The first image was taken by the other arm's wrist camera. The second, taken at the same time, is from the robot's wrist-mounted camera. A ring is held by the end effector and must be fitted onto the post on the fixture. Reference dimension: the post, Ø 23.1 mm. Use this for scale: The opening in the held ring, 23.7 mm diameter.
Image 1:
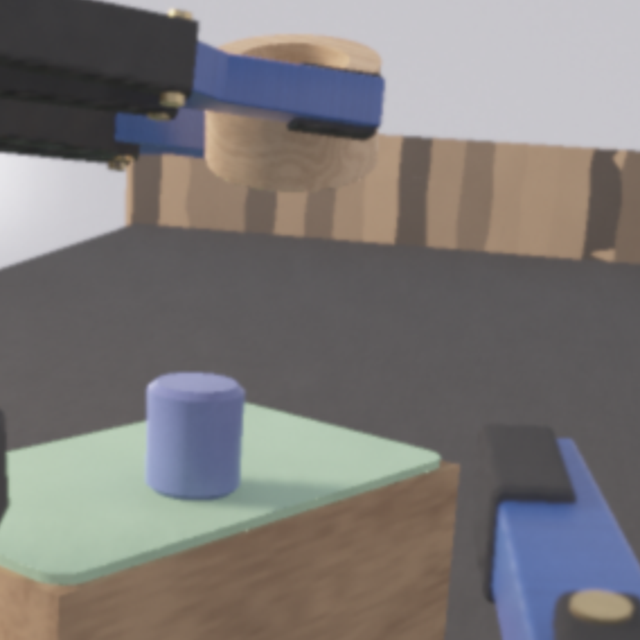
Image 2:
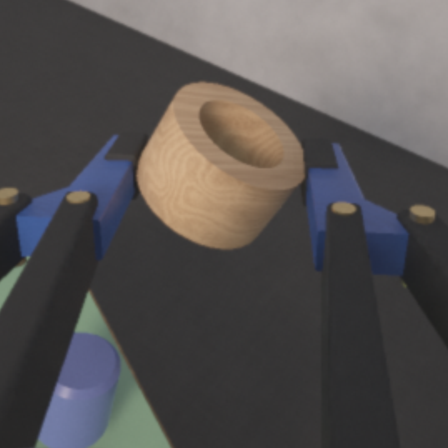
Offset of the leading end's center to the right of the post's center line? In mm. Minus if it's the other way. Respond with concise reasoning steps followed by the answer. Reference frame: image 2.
Leading end at [201, 192], post at [81, 359]
Gap along the axis ≈ 54.3 mm
Pushed straight on, it lands at [162, 336]
Its miss has a component of 74.7 px to the right
Scale that way ≈ 3.41 px/mm
Offset = 74.7 / 3.41 = 21.9 mm
So: +21.9
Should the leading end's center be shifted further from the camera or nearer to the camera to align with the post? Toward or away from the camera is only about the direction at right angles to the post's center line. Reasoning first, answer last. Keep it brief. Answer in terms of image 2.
Image 2: leading end at [201, 192], post at [81, 359]
Image 1: leading end at [291, 159], post at [196, 382]
Let g be the gap along the axis, d the offset away from image 2's camera, and s the offset to the right in image 2
s ≈ 21.9 mm
In image 2 it looks 43.6 mm out along the axis: 0.64 g + 0.77 d - 0.07 s = 43.6
In image 1 it looks 48.8 mm out along the axis: 0.97 g + 0.05 d - 0.22 s = 48.8
Solving: g = 54.6 mm, d = 13.2 mm
So: Nearer
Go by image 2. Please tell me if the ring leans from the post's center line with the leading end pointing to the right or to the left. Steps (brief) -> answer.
Leading end at [201, 192]
20 mm back along its center line: [238, 138]
If it were straight, that would be at [218, 126]
The difference has a component of 20.9 px to the right
At about 4.05 px/mm, that's 20.9 / 4.05 = 5.2 mm
Its upper end leans asin(5.2 / 20) = 15° that way, so its leading end points to the left
So: Left
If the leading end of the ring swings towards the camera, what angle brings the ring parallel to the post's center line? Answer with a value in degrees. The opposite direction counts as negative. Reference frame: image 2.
+8
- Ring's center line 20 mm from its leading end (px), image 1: [292, 68]
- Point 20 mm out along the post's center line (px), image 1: [200, 298]
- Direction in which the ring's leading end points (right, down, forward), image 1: [0.02, 0.86, 0.51]
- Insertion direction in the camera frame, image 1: [-0.05, 0.97, 0.25]
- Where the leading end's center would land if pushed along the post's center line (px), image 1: [277, 404]
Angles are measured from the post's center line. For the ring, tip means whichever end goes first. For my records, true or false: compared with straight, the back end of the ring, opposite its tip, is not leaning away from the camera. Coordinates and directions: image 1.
True
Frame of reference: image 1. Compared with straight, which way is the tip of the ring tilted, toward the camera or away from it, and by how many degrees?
Away from the camera, 16°
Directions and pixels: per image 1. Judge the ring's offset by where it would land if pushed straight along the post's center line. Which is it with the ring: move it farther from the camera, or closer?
Move it farther from the camera, 17.6 mm.
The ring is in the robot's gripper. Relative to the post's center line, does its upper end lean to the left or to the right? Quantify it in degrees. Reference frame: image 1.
Left, 3°
